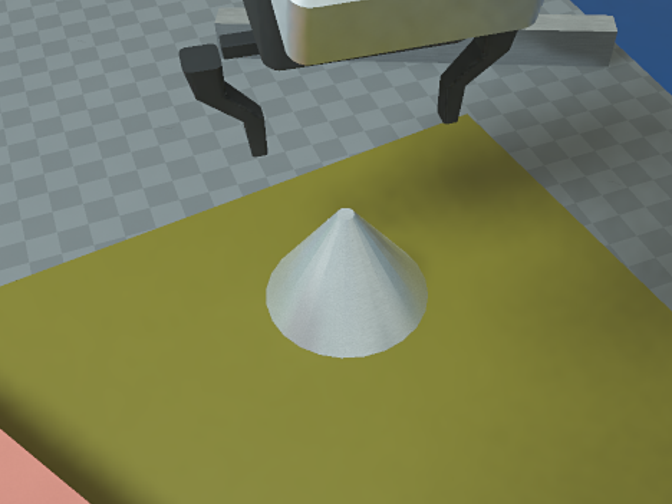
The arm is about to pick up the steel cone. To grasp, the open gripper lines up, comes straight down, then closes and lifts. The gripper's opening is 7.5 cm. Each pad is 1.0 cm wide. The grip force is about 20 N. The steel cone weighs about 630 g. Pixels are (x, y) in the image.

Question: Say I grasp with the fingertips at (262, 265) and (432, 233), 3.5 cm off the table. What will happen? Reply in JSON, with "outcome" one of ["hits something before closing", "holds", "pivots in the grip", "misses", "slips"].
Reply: {"outcome": "slips"}
